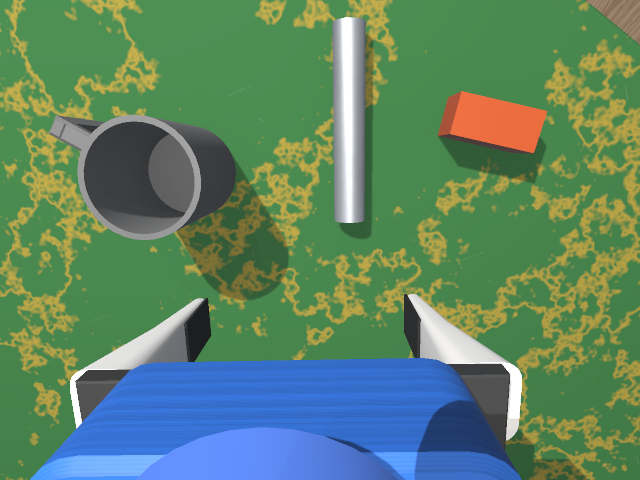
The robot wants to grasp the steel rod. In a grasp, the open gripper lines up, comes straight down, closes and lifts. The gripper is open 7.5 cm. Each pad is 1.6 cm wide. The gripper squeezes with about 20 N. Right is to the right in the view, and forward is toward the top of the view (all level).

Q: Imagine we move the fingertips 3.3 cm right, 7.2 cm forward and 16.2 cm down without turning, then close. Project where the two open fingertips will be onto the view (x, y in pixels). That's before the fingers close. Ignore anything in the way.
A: [311, 140] and [413, 136]

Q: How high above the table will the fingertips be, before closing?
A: 0.8 cm

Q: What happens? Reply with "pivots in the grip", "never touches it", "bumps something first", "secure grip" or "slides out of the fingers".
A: secure grip

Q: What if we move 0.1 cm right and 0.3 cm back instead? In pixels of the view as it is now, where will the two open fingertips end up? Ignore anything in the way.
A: [213, 325] and [407, 321]

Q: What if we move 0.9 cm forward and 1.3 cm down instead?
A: [217, 284] and [399, 280]

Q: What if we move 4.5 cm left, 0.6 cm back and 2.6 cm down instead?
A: [126, 306] and [291, 303]

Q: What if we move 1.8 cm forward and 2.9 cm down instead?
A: [225, 253] and [393, 249]

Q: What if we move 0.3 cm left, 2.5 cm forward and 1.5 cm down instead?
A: [210, 245] and [393, 240]

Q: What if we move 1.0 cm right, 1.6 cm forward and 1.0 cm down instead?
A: [240, 269] and [426, 264]

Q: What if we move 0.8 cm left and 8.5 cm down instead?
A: [237, 261] and [364, 258]

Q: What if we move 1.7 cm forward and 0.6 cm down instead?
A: [211, 271] and [403, 266]
